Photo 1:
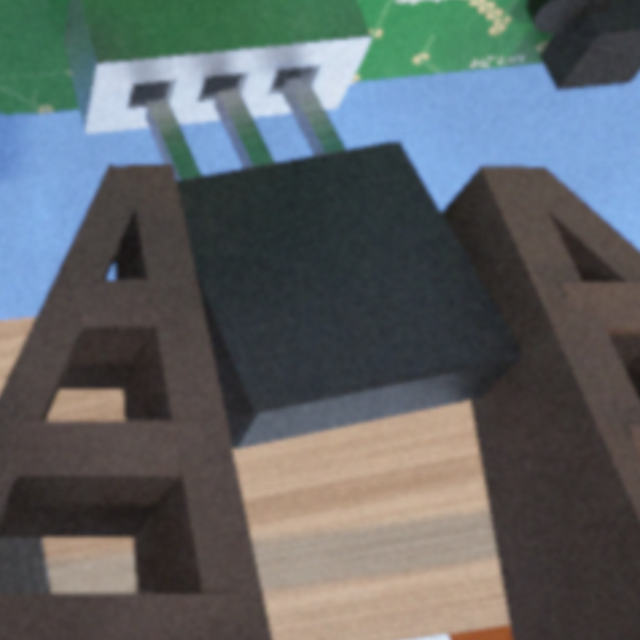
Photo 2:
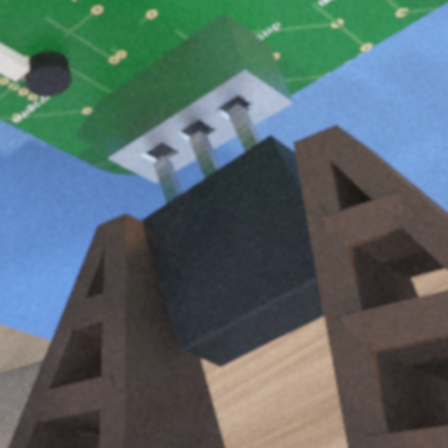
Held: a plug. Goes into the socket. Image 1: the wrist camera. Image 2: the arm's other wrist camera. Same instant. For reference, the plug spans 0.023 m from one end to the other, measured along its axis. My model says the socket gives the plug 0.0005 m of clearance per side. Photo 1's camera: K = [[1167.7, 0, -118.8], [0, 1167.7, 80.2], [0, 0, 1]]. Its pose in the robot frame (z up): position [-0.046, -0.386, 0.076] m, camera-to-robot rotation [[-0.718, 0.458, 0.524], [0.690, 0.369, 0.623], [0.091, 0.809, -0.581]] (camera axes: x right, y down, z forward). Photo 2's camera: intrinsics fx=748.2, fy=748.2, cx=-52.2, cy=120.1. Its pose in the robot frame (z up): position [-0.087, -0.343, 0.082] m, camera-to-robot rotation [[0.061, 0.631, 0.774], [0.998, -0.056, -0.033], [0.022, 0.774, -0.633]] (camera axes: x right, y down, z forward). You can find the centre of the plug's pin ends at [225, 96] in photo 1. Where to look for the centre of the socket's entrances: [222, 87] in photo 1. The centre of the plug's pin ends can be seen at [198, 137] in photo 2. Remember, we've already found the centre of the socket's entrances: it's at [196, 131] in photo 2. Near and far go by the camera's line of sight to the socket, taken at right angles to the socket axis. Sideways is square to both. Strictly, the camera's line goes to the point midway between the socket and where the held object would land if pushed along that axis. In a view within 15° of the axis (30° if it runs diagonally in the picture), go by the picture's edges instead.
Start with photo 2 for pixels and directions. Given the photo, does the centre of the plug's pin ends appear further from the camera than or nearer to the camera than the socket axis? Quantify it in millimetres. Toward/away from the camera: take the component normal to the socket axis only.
0.0 mm

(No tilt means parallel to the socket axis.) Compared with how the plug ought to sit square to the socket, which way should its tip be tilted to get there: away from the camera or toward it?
Toward it

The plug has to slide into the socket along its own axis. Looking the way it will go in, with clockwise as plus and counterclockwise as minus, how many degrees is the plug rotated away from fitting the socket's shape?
+2°

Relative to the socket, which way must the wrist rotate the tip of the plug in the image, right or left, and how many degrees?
Right, 4 degrees

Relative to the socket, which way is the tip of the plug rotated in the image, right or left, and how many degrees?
Left, 4 degrees
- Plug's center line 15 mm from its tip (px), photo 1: [316, 283]
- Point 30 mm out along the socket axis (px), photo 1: [363, 525]
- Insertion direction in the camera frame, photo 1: [-0.09, -0.81, 0.58]
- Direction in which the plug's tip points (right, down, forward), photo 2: [-0.06, -0.70, 0.71]
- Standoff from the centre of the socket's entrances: 0.8 mm
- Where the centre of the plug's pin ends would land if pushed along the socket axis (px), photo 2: [196, 131]
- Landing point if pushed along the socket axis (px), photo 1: [222, 87]
